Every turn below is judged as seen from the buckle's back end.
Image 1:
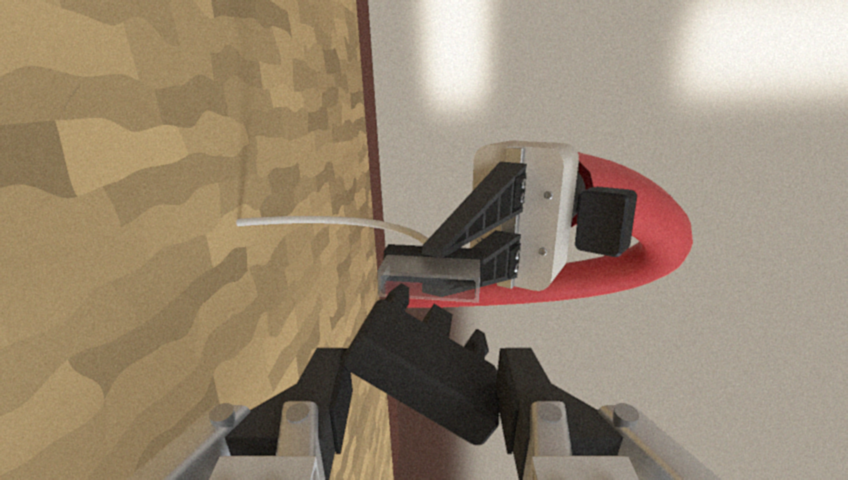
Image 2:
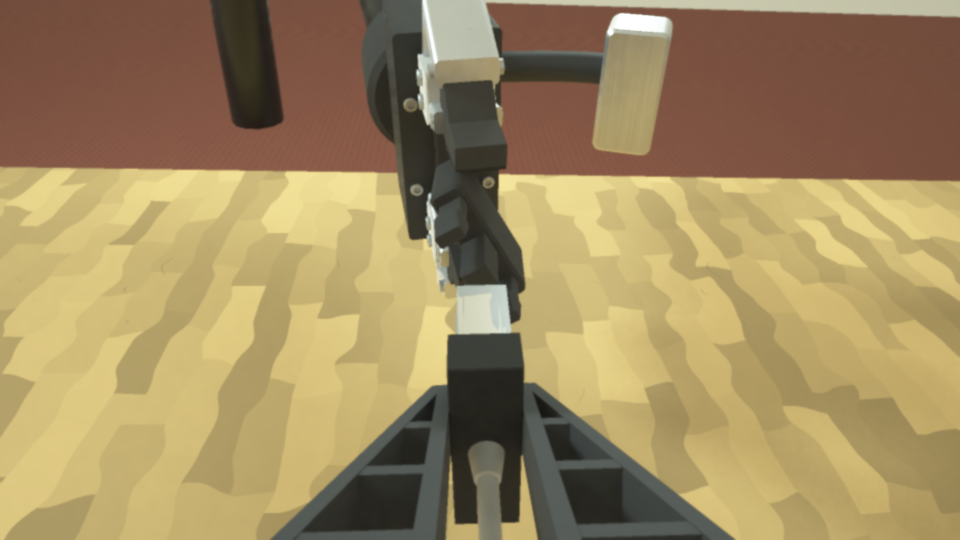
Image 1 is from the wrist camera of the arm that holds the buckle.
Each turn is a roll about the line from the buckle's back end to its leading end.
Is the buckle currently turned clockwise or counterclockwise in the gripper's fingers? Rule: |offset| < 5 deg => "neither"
clockwise
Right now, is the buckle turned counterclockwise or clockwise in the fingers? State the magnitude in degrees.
30 deg clockwise
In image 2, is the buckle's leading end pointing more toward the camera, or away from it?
toward
